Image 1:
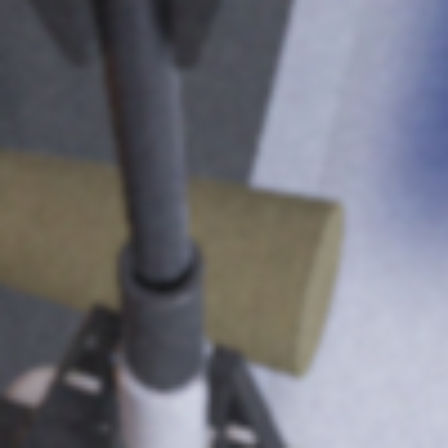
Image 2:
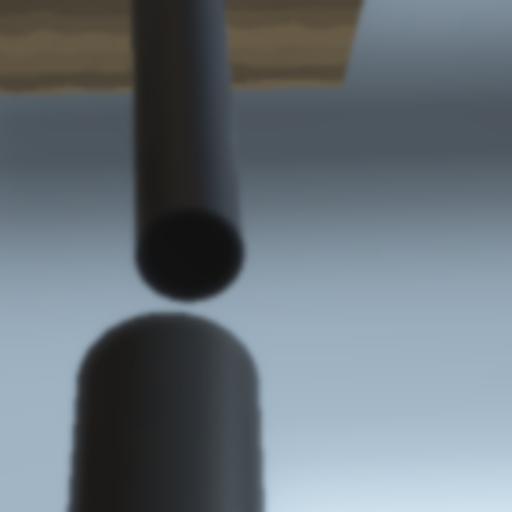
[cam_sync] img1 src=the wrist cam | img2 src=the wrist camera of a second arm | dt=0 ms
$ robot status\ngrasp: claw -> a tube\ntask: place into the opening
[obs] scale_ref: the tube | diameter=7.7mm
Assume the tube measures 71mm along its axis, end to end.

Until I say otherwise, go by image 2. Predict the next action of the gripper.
Shift the tube 1.5 mm to the left and 3.3 mm away from the viewer. Then guide it straight in.
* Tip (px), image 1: (160, 253)
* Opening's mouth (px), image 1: (160, 264)
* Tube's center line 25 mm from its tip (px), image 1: (149, 150)
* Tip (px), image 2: (189, 256)
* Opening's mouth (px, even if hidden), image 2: (167, 385)
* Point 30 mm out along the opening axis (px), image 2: (170, 148)
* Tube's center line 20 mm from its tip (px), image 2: (182, 100)
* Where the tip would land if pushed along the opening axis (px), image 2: (190, 344)
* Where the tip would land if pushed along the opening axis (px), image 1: (162, 288)
